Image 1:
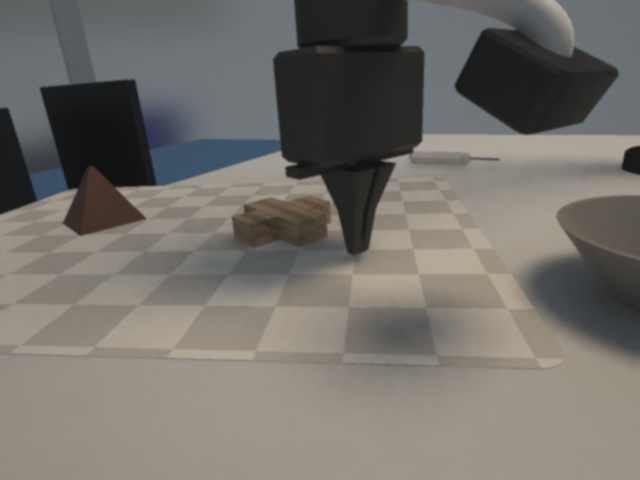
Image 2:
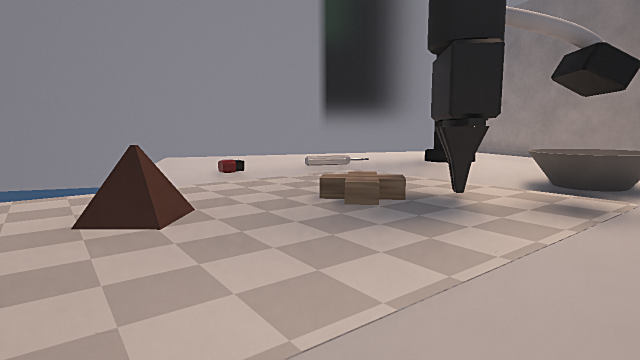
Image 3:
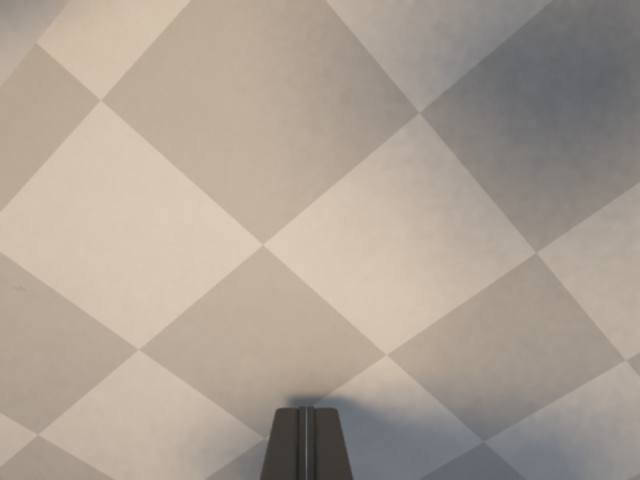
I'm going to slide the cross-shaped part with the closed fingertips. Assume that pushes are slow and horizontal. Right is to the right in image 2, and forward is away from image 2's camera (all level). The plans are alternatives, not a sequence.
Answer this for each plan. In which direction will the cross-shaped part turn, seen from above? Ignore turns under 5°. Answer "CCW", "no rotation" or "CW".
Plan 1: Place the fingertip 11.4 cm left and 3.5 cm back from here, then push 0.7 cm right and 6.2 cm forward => CW
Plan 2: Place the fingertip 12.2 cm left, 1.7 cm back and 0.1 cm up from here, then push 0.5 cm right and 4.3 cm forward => CW
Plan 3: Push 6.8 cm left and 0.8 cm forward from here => no rotation
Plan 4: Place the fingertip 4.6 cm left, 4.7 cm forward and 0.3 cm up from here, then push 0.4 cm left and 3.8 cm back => CW
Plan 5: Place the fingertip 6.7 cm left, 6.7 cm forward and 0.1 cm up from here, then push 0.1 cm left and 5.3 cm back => CW
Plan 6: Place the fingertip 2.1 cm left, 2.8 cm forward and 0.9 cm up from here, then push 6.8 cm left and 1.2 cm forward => CCW
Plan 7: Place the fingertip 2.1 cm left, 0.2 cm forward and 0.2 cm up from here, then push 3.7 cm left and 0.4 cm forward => no rotation
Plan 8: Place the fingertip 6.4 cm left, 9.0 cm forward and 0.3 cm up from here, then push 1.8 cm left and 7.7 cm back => no rotation
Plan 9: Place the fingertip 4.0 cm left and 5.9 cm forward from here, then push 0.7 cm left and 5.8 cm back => CW
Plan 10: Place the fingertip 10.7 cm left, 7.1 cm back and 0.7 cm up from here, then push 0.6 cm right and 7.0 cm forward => CW
